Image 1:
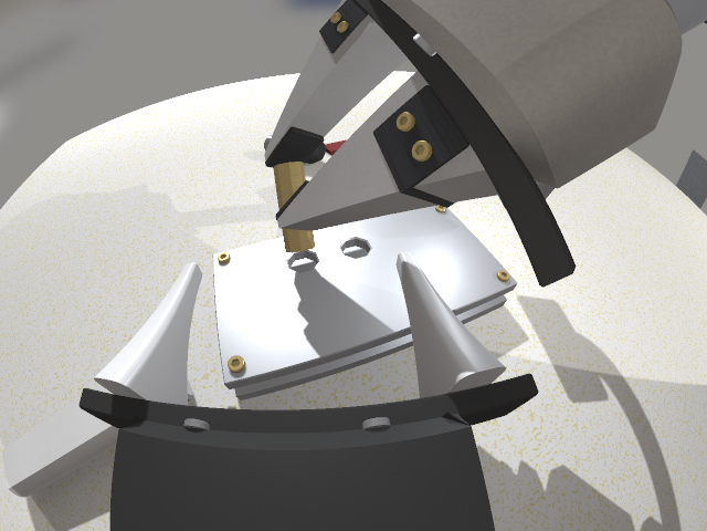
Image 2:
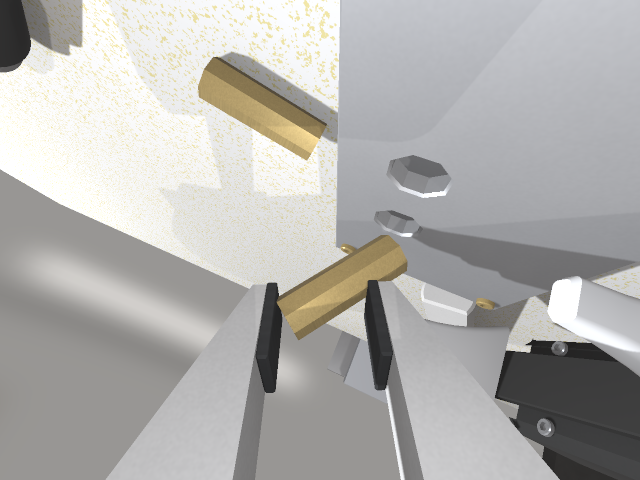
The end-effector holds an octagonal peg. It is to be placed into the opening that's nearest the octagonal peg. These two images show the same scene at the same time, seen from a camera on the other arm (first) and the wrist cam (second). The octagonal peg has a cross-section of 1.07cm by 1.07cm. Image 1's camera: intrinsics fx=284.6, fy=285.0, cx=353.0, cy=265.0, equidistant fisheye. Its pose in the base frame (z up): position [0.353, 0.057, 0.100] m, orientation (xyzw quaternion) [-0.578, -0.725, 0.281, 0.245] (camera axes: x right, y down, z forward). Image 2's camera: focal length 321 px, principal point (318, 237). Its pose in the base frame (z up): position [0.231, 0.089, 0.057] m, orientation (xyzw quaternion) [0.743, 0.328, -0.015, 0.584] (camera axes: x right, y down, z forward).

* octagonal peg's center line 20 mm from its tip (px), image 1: (292, 197)
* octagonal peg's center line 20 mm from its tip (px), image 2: (330, 291)
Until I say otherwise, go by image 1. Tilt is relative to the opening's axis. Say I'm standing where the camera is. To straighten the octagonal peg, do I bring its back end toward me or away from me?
Toward
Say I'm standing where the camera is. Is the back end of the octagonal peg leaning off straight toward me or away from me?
Away
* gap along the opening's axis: 0.0079 m
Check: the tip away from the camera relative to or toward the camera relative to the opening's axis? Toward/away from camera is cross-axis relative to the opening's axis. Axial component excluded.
toward
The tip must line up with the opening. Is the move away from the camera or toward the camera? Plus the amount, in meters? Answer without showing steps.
0.0019 m away
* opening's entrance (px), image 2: (397, 224)
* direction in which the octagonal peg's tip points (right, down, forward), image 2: [0.85, -0.49, 0.21]
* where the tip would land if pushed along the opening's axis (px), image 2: (403, 227)
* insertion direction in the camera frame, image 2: [0.40, -0.86, 0.32]
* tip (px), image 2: (393, 252)
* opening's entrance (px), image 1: (302, 260)
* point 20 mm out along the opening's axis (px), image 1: (297, 221)
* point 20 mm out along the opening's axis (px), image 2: (371, 290)
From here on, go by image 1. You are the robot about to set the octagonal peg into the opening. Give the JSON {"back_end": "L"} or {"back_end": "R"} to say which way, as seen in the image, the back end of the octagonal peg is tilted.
{"back_end": "L"}
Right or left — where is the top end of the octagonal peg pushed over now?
It is pushed over to the left.
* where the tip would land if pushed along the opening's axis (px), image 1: (302, 263)
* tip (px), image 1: (300, 249)
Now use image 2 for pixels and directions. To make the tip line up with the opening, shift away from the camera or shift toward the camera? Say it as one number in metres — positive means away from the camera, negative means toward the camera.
-0.0006
